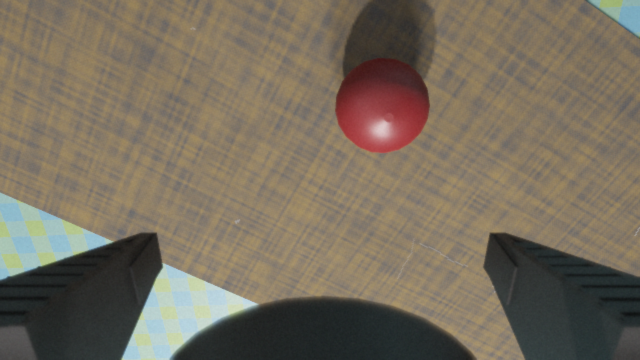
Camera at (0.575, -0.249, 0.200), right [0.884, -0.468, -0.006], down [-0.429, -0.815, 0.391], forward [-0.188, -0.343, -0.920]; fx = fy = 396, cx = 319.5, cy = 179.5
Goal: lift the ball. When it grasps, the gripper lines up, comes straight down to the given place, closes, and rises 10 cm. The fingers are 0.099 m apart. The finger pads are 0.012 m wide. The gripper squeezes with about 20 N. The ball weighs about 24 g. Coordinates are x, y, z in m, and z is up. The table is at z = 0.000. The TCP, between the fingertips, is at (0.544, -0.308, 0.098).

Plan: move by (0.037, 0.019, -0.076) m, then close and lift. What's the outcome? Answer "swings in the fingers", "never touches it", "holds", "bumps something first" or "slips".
holds

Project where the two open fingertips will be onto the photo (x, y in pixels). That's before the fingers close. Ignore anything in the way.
(265, 91) and (487, 90)

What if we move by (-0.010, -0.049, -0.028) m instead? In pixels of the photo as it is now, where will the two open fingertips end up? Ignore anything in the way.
(237, 310) and (475, 310)

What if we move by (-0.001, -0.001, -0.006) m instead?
(166, 244) and (477, 244)

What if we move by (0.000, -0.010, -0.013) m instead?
(192, 251) and (481, 251)

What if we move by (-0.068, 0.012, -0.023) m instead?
(20, 263) and (279, 264)

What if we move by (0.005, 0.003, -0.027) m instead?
(195, 197) and (468, 196)

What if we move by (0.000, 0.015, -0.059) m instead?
(190, 147) and (422, 147)
